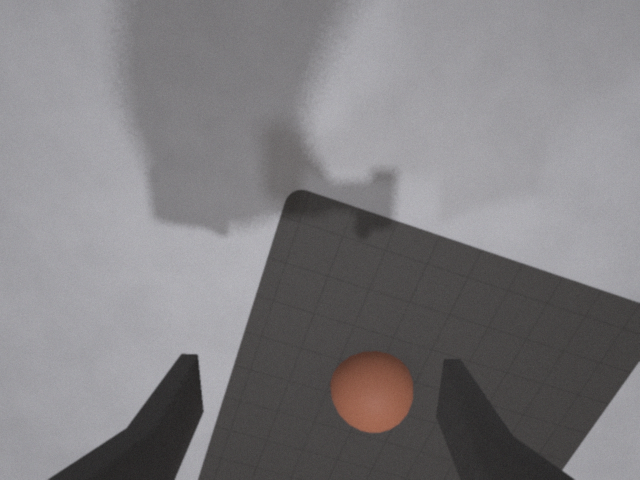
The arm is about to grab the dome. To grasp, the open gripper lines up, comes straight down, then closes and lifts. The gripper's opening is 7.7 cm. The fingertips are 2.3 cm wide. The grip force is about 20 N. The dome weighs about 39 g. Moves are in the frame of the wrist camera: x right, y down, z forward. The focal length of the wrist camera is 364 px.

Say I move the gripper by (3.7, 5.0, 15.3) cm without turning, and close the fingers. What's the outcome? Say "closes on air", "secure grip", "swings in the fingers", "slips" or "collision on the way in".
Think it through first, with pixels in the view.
Open fingertips: (318, 369) and (421, 371)
Their height above the table: 0.5 cm
Way in: clear.
The fingers overlap it by 2.6 cm from their tips.
Width at the pads: 5.9 cm
Once gripped, the pads press on it about 15° from head-on.
Weight: about 39 g
Center of mass: (373, 397), 1.8 cm horizontally from the middle of where it's gripped
The pads can hold that.
Answer: secure grip

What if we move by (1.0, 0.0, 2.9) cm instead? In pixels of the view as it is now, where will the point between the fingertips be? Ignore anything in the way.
(345, 358)

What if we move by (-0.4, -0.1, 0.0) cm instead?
(308, 384)

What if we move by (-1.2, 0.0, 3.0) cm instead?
(289, 356)

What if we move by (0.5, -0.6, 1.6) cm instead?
(332, 353)

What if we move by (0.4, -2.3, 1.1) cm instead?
(331, 308)

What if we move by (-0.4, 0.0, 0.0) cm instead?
(307, 386)

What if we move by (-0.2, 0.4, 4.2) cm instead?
(315, 356)

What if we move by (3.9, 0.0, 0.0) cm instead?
(441, 386)
